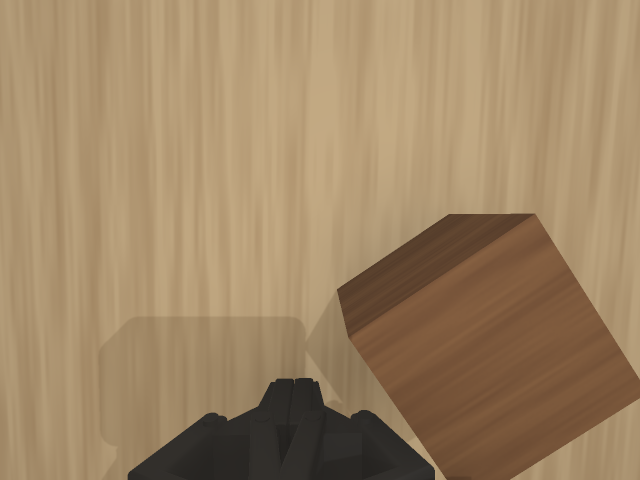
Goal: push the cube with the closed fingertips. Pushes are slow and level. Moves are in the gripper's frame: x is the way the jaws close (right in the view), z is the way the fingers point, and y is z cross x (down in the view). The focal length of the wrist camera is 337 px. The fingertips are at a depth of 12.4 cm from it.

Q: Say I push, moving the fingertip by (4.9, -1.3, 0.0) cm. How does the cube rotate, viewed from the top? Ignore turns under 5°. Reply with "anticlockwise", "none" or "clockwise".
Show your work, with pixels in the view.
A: The push goes from (295, 405) to (428, 368).
In the view, it goes mostly right.
The center of mass is at (455, 328). Projected to the push's height, it's at (435, 312).
The push's line passes below the center of mass.
Pushing right, below the center of mass, turns it counterclockwise.
Answer: anticlockwise
